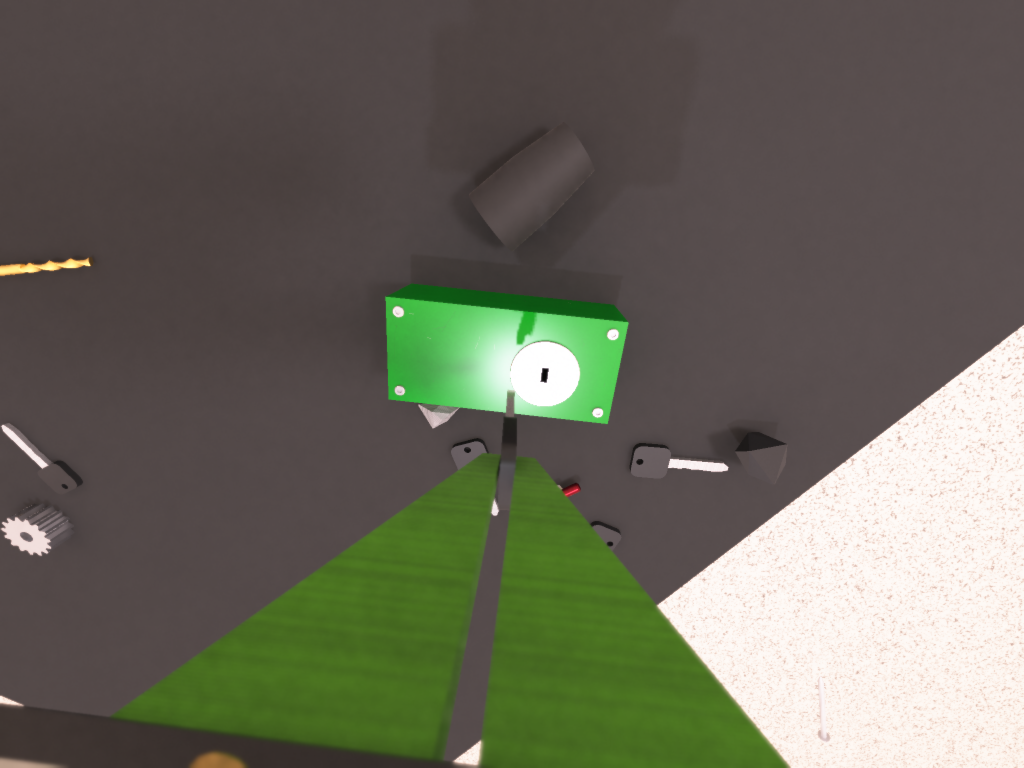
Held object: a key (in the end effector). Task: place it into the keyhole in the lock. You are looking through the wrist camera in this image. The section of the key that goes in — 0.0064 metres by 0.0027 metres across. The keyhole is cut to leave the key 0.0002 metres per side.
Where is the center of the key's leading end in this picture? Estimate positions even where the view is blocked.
(510, 392)
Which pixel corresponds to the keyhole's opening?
(544, 375)
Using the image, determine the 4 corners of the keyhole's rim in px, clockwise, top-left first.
(541, 367), (549, 368), (547, 383), (539, 382)
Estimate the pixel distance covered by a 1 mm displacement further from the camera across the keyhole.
2.2
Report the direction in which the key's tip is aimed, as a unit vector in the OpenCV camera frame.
[0.02, -0.42, 0.91]
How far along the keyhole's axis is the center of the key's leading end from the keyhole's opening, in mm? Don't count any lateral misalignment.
28.5 mm
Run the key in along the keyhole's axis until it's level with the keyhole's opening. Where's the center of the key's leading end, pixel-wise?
(515, 365)
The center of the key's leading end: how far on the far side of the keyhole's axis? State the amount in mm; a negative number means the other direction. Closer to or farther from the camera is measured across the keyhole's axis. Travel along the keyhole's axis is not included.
-3.5
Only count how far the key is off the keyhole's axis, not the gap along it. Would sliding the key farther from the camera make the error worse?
No
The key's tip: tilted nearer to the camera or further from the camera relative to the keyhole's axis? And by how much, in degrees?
Nearer, 2.3°
